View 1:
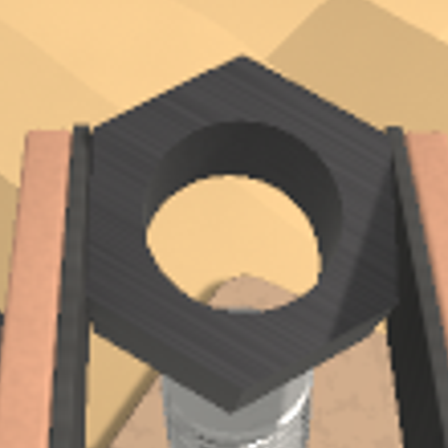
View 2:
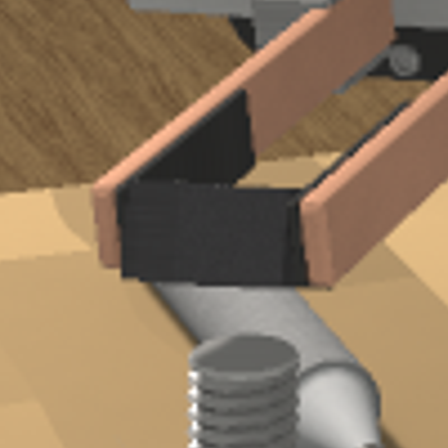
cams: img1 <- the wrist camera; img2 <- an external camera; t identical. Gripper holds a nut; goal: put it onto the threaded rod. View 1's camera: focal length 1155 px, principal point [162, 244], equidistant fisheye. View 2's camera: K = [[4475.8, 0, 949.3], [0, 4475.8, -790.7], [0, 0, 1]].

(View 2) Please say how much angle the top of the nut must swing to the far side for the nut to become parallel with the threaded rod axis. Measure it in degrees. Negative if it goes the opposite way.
-19.2

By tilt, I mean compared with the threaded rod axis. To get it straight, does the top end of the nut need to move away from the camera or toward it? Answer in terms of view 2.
Toward

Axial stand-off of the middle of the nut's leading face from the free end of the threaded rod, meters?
0.0118 m

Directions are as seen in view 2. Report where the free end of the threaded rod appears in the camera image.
[244, 353]

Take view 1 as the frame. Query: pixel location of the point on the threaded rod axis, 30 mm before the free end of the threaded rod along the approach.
[227, 180]

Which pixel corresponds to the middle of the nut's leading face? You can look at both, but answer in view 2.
[226, 284]

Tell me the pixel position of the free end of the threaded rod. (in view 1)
[236, 368]

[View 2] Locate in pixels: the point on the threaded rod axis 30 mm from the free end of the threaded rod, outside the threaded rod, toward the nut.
[245, 148]

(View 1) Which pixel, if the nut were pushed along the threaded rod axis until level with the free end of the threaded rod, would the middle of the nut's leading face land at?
[234, 325]

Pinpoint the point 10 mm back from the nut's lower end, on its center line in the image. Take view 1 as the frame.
[240, 227]

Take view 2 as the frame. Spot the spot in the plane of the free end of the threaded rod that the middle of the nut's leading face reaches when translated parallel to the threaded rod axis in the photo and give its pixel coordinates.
[226, 365]

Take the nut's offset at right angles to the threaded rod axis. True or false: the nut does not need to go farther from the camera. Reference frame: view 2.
False

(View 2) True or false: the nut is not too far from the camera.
True

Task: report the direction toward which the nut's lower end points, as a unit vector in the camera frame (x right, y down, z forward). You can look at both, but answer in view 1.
[-0.02, 0.29, 0.96]

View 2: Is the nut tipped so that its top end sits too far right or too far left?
right

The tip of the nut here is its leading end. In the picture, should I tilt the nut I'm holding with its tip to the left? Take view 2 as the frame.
No

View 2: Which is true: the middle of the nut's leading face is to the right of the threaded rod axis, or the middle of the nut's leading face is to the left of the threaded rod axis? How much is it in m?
left, 0.0025 m

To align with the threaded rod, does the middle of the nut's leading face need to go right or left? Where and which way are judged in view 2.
right

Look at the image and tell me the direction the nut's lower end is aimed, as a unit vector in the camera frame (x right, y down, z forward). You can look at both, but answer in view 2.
[-0.05, 0.97, -0.22]

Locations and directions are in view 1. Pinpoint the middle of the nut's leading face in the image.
[231, 259]
